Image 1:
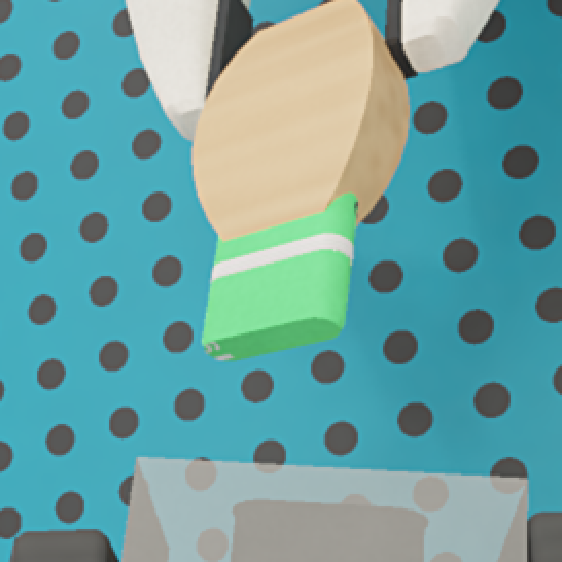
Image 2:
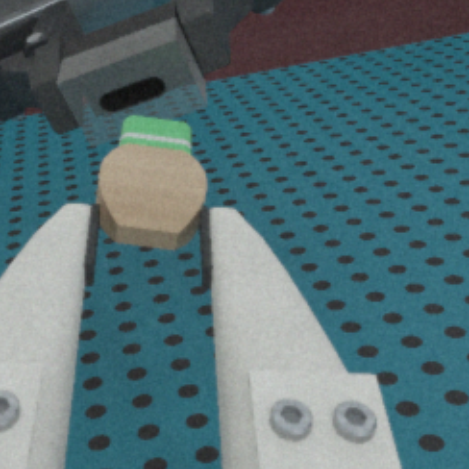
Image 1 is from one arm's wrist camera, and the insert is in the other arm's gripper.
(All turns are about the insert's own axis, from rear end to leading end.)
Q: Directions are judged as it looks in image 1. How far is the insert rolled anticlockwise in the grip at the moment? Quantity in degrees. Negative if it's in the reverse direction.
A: +6

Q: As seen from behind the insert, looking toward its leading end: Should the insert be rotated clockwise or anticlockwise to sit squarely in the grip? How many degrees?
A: 6° anticlockwise

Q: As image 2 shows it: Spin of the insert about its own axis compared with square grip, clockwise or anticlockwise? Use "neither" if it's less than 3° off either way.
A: clockwise

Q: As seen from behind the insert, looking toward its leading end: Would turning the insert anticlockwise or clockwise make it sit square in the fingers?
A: anticlockwise
